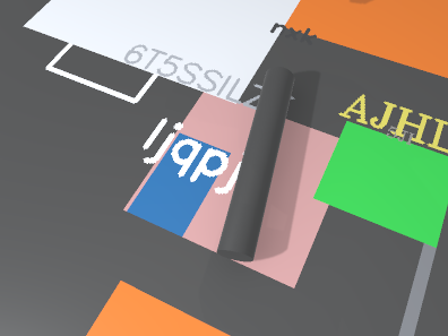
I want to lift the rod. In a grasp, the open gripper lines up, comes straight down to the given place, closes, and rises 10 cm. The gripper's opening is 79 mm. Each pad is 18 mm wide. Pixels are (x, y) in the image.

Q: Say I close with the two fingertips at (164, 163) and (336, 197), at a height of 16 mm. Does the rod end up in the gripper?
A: No
